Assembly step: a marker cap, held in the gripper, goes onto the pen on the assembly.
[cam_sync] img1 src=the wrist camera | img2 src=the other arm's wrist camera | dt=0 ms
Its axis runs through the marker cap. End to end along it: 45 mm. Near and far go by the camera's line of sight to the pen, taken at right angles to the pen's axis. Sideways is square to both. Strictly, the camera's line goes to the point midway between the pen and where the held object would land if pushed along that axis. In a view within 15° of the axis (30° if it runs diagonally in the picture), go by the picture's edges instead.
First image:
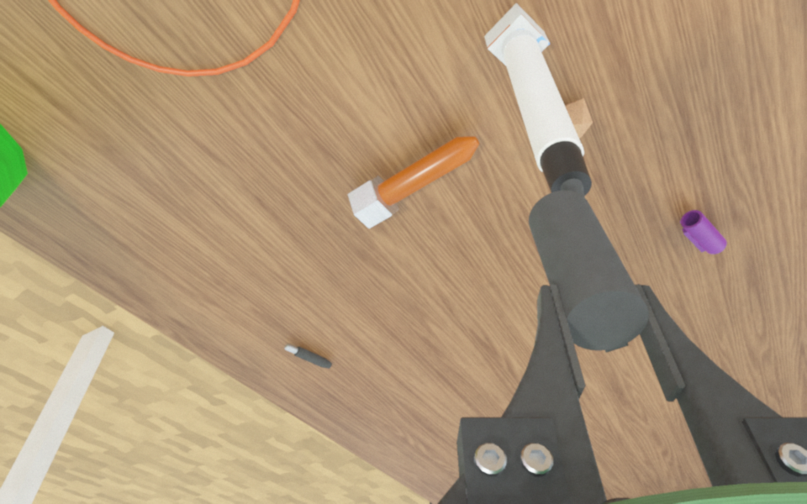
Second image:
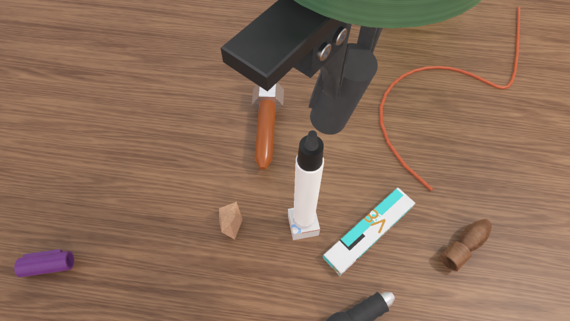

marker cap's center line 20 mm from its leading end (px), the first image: [577, 256]
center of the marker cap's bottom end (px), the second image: [327, 118]
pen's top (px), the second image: [312, 133]
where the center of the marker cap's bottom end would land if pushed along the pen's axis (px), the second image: [326, 126]
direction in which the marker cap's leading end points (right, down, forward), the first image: [0.02, -0.58, 0.82]
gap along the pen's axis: 6.7 mm
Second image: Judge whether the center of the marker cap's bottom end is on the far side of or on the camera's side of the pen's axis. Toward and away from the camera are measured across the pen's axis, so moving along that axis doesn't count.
far side
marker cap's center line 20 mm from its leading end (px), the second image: [338, 96]
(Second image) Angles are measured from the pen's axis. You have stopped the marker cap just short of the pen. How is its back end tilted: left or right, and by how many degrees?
Right, 9°
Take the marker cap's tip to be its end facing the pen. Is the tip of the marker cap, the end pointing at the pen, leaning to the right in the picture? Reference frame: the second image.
No
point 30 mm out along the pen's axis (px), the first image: [606, 282]
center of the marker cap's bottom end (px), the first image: [559, 216]
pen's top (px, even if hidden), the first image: [579, 209]
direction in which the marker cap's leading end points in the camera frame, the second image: [-0.15, 0.40, 0.91]
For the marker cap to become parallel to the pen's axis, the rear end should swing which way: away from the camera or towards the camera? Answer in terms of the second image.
away
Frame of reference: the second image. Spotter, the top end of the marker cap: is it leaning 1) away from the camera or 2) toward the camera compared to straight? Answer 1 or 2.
2
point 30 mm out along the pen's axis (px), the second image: [316, 96]
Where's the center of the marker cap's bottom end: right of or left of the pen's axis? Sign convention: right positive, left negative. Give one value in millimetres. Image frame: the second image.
6.5
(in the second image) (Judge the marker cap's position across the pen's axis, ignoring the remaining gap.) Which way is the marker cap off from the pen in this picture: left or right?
right
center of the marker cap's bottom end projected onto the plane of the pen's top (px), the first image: [554, 202]
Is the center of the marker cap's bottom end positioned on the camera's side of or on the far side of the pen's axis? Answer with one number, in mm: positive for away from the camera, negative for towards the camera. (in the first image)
-6.1
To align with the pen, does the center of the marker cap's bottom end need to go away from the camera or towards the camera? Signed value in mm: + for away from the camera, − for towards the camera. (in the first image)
6.1
